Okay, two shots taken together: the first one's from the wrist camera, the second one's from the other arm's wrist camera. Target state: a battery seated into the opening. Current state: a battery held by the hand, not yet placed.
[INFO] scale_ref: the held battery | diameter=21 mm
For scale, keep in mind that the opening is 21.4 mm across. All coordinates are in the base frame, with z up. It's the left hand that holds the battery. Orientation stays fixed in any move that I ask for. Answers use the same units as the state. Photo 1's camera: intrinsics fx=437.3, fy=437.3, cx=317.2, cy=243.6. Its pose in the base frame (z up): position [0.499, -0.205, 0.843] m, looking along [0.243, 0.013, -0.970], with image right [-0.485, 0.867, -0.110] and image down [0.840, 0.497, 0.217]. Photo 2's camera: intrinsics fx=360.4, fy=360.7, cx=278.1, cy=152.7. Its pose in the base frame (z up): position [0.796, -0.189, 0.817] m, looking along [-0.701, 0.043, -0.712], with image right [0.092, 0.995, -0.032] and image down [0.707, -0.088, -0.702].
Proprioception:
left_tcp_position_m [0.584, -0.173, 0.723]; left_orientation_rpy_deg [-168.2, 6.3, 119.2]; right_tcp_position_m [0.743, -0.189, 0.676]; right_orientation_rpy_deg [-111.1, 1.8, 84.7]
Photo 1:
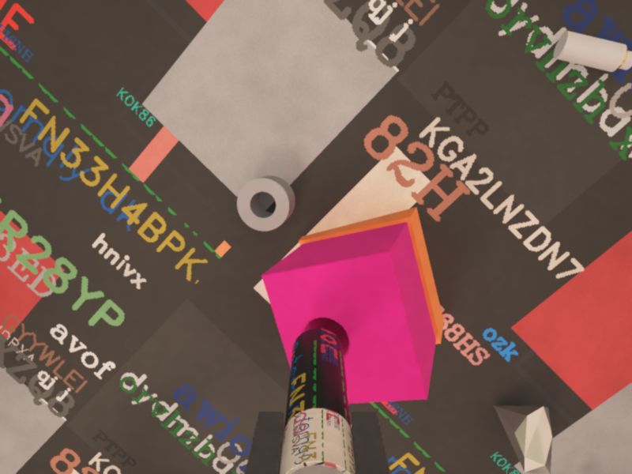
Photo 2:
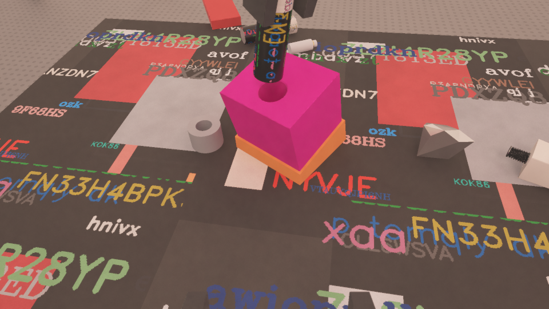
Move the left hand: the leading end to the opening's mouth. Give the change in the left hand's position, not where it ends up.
[0.000, 0.002, -0.013]
